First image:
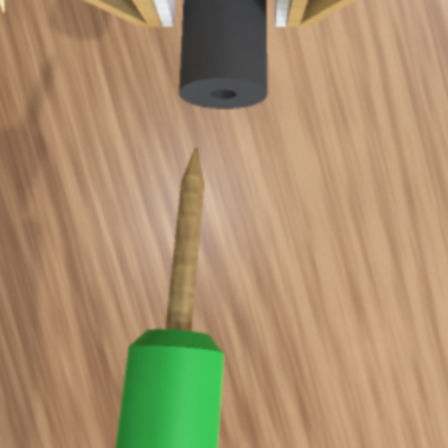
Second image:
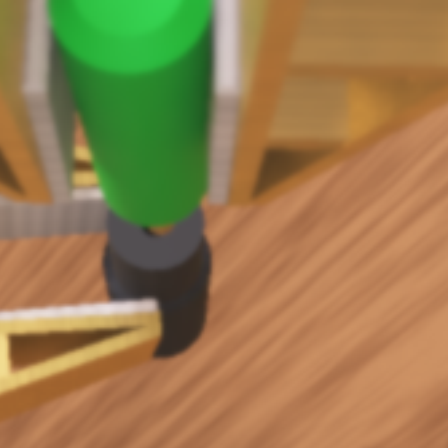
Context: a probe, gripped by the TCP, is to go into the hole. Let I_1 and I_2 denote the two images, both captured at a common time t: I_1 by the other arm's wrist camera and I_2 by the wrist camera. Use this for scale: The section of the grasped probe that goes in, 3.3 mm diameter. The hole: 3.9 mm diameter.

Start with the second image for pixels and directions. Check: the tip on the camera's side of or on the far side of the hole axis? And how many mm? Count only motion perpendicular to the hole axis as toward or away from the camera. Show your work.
The second image: tip at (162, 231), hole at (155, 222)
The first image: tip at (196, 148), hole at (223, 94)
Let g be the gap along the axis, d the offset away from the second image's camera, and s the offset to the right in the second image
s ≈ 0.8 mm
In the second image it looks -1.1 mm out along the axis: 0.31 g + 0.95 d - 0.01 s = -1.1
In the first image it looks 7.6 mm out along the axis: 0.94 g + 0.01 d + 0.34 s = 7.6
Solving: g = 7.8 mm, d = -3.7 mm
Final answer: camera's side, 3.7 mm
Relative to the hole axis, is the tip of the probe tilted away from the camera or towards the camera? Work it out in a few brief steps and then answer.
If it were straight, the probe would be seen about 18° from end-on
It's seen about 14° from end-on
Its rear end leans 18 - 14 = 4° towards the camera, so its tip points away from the camera
Final answer: away
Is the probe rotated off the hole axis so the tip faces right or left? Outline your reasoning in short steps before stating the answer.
Tip at (162, 231)
50 mm back along its center line: (143, 94)
If it were straight, that would be at (157, 61)
The difference has a component of 15.5 px left
At about 11.37 px/mm, that's 15.5 / 11.37 = 1.4 mm
Its rear end leans asin(1.4 / 50) = 2° that way, so its tip points right
Final answer: right
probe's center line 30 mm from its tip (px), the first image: (172, 389)
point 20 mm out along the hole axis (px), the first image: (220, 236)
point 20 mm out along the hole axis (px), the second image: (153, 170)
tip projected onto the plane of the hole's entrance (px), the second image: (162, 248)
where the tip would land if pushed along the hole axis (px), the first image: (198, 95)
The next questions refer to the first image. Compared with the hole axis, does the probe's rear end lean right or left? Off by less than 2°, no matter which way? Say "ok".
left
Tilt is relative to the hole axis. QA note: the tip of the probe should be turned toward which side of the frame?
Left
